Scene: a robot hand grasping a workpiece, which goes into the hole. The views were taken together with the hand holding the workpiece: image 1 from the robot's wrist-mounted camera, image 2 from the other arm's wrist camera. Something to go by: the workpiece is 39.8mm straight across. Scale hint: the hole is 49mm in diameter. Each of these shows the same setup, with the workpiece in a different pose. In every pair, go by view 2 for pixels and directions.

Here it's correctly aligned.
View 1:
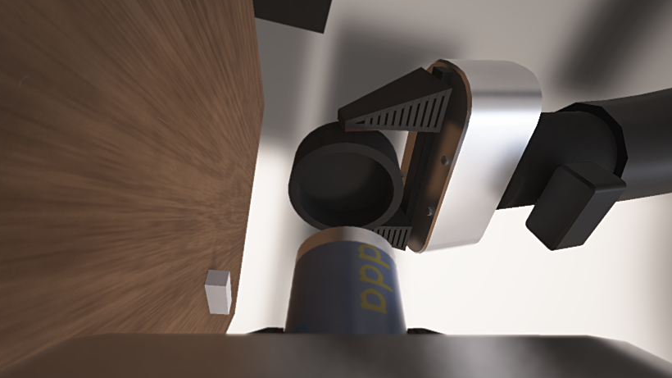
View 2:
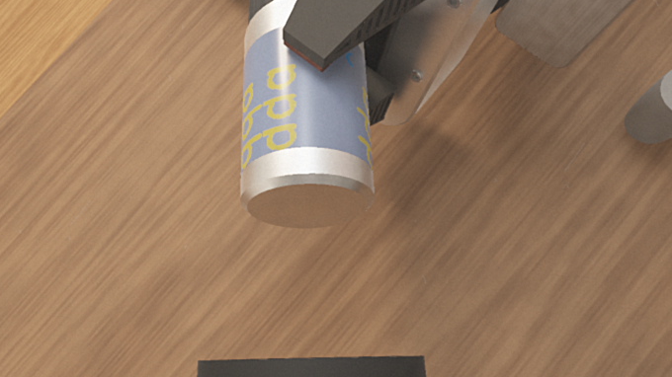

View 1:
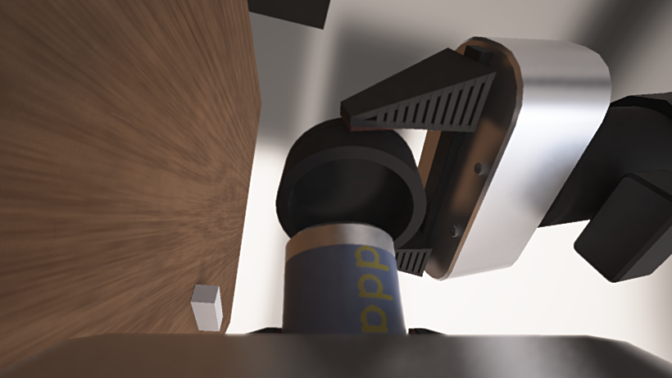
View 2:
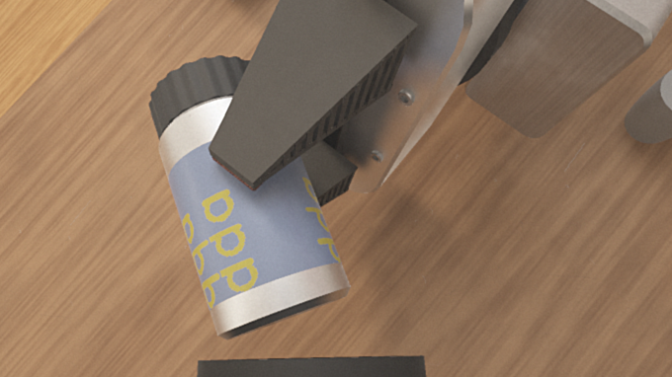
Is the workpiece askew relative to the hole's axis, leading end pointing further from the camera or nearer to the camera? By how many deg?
further, 5°

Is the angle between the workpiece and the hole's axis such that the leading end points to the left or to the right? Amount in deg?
right, 19°

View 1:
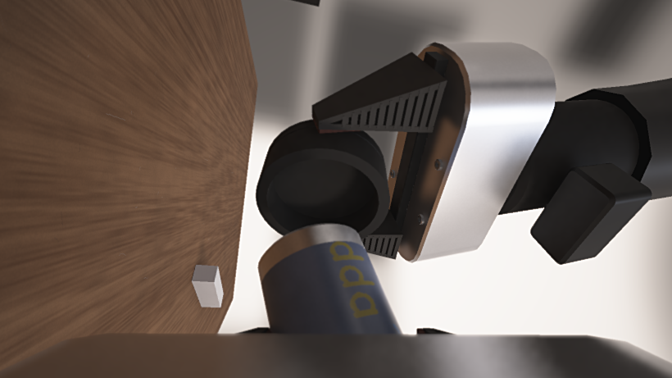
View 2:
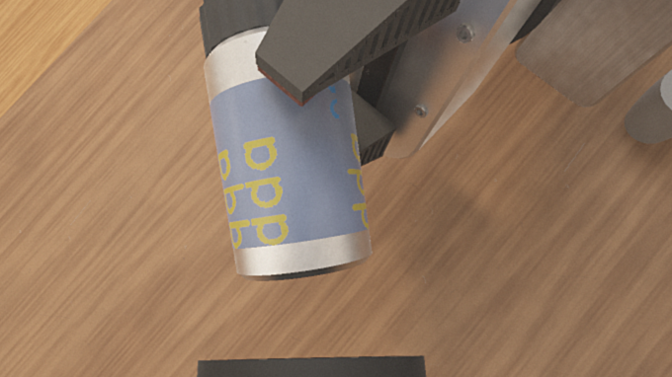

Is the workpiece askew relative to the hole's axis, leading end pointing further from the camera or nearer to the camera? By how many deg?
further, 21°

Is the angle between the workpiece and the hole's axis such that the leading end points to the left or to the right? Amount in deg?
right, 7°

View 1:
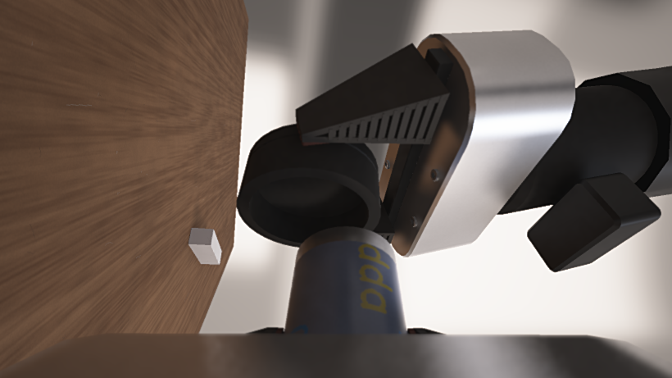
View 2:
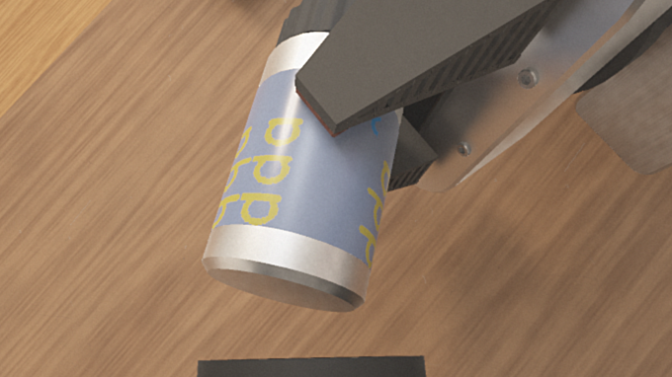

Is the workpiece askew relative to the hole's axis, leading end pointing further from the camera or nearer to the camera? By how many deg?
0°

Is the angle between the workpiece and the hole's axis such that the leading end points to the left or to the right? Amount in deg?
left, 15°

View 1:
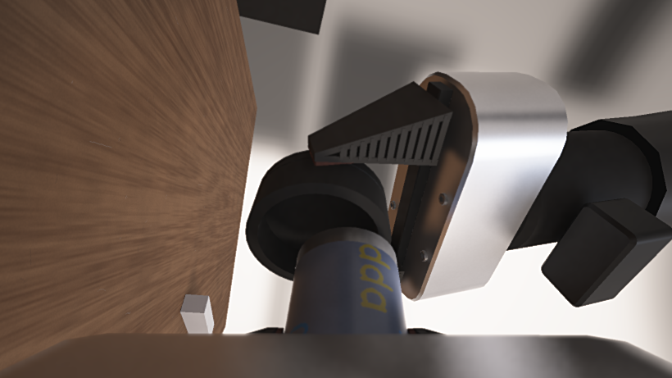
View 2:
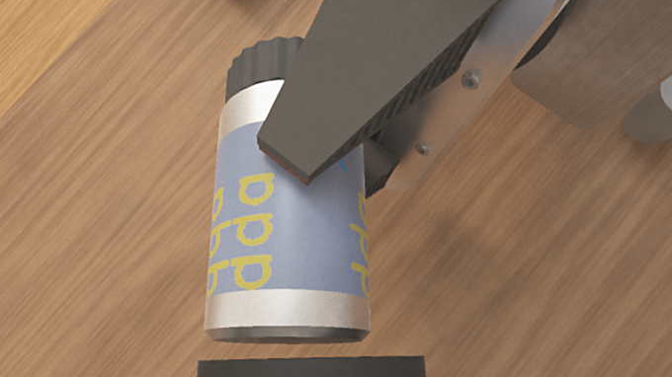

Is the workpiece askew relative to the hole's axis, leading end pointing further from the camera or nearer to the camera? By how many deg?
nearer, 1°

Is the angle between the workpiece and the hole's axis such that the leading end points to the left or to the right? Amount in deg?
left, 1°

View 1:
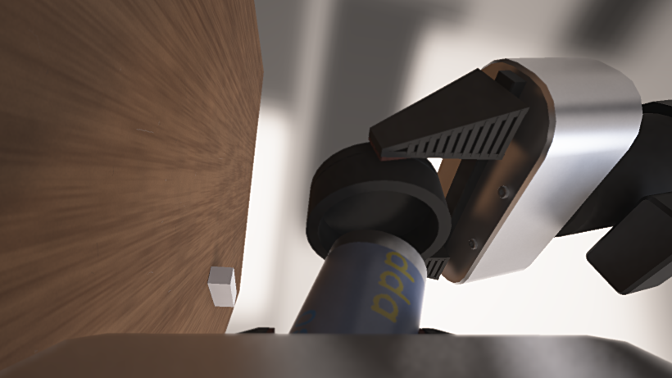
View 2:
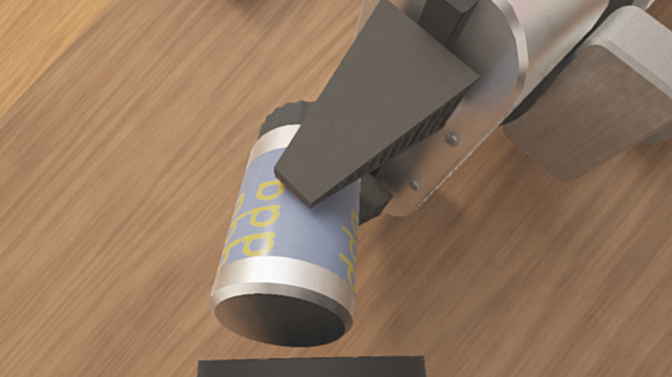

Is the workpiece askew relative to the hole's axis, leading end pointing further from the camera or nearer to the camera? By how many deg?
nearer, 18°

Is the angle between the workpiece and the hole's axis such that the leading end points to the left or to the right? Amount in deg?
left, 8°
